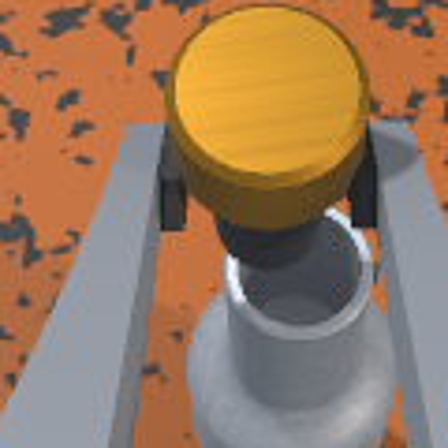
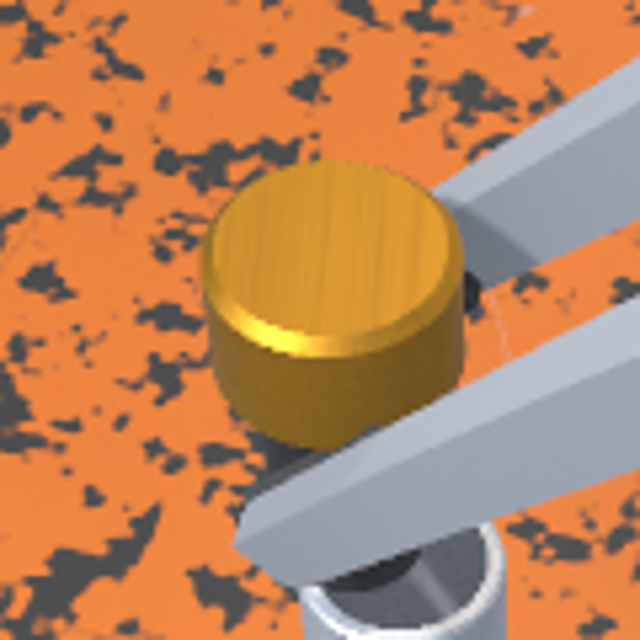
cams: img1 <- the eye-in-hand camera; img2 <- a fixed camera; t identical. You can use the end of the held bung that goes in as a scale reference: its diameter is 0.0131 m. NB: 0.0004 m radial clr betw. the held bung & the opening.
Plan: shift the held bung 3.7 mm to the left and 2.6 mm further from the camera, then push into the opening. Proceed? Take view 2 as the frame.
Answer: No. That move goes the wrong way. Shift the held bung 3.7 mm to the right and 2.6 mm further from the camera. Then push it straight in.
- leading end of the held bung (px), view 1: (268, 220)
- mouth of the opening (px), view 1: (299, 266)
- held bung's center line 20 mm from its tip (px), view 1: (267, 144)
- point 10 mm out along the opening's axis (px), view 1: (301, 234)
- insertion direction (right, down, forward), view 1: [-0.01, 0.39, 0.92]
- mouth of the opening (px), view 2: (401, 560)
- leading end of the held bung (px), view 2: (352, 534)
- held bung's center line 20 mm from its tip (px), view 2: (339, 363)
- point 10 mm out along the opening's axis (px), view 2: (396, 481)
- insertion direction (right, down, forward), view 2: [-0.02, 0.53, 0.85]
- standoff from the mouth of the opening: 7.0 mm
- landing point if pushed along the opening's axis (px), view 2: (357, 588)
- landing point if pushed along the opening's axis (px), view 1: (268, 243)
